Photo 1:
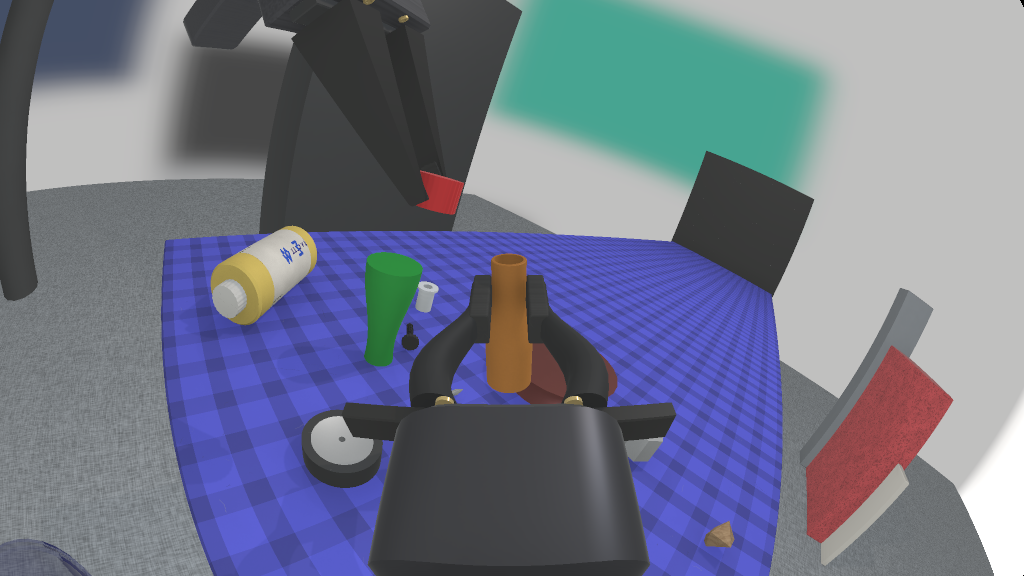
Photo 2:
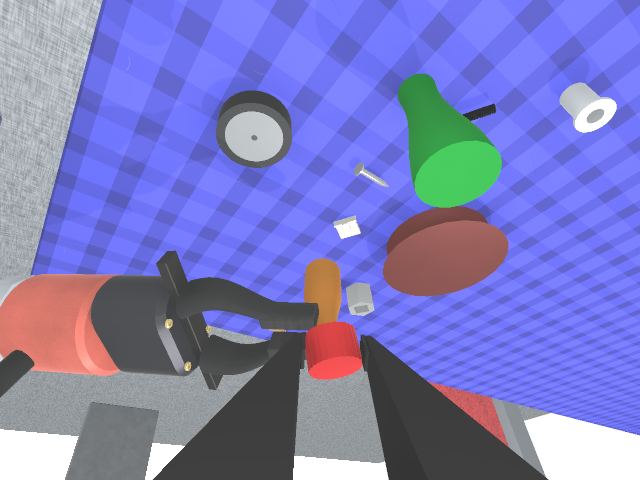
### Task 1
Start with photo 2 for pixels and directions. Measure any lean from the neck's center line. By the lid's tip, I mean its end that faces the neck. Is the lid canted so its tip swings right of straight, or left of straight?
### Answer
Left

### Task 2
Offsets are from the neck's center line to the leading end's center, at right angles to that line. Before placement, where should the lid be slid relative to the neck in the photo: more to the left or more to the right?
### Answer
It should be slid more to the left.

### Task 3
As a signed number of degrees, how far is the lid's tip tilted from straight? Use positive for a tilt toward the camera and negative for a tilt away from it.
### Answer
+17°

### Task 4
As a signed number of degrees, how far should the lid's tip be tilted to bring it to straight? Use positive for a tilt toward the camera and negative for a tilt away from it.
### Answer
-17°

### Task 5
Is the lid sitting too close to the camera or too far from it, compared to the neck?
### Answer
Too close
